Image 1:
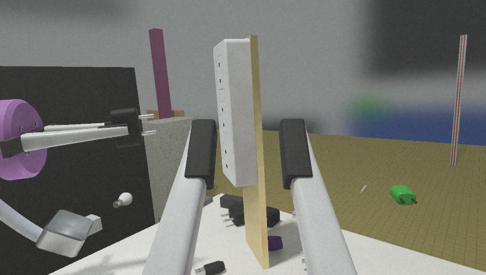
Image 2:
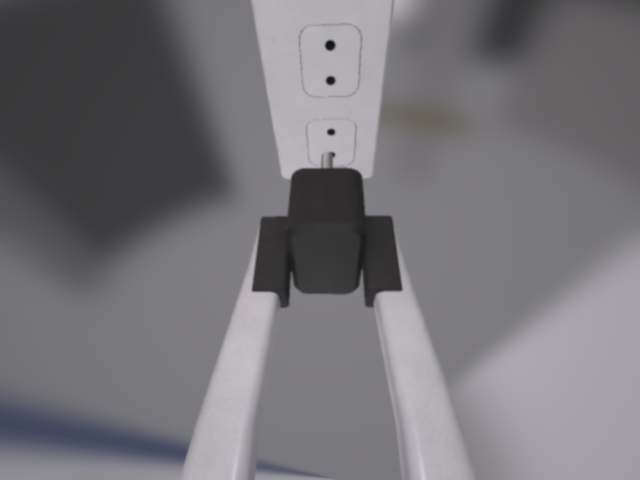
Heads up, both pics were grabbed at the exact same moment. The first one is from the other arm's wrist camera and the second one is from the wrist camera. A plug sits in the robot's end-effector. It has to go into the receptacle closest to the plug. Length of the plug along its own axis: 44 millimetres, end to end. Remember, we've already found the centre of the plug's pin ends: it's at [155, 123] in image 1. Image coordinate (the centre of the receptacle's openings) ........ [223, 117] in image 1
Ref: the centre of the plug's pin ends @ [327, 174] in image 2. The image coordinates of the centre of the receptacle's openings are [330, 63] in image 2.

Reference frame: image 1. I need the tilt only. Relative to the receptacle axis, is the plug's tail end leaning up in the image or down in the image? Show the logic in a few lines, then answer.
Tip at [155, 123]
20 mm back along its center line: [136, 126]
If it were straight, that would be at [136, 125]
The difference has a component of 0.7 px down in the image
At about 0.89 px/mm, that's 0.7 / 0.89 = 0.8 mm
Its tail end leans asin(0.8 / 20) = 2° that way, so its tip points up in the image
Final answer: Down
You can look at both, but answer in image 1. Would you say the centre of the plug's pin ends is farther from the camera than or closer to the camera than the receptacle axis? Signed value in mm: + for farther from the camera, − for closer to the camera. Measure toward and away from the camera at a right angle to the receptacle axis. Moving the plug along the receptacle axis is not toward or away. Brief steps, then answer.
Image 1: tip at [155, 123], receptacle at [223, 117]
Image 2: tip at [327, 174], receptacle at [330, 63]
Let g be the gap along the axis, d the offset away from image 1's camera, and s the offset downward in image 1
s ≈ -0.3 mm
In image 1 it looks 78.4 mm out along the axis: 0.98 g + 0.22 d = 78.4
In image 2 it looks -1.1 mm across the axis (right is positive): 0.99 d - 0.13 s = -1.1
Solving: g = 80.3 mm, d = -1.2 mm
Final answer: -1.2
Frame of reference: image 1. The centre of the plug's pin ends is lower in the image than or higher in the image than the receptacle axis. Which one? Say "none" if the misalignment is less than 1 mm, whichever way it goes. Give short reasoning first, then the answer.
Tip at [155, 123], receptacle at [223, 117]
Gap along the axis ≈ 80.6 mm
Pushed straight in, it lands at [223, 117]
Its miss has a component of 0.2 px up in the image
Scale that way ≈ 0.81 px/mm
Offset = 0.2 / 0.81 = 0.2 mm
Final answer: none
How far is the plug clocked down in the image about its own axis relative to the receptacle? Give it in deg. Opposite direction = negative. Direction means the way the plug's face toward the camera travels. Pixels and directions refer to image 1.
1
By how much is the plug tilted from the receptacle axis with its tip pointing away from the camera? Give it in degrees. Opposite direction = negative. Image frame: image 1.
0
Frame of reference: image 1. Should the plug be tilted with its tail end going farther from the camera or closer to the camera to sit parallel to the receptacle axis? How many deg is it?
0°
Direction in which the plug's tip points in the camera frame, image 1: [0.95, -0.15, 0.28]
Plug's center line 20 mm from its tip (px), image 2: [326, 212]
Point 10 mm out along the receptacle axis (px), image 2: [330, 74]
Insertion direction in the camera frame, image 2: [0.02, -0.83, 0.56]
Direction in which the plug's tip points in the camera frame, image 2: [0.02, -0.80, 0.60]
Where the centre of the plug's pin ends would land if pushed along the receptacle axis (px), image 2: [328, 64]
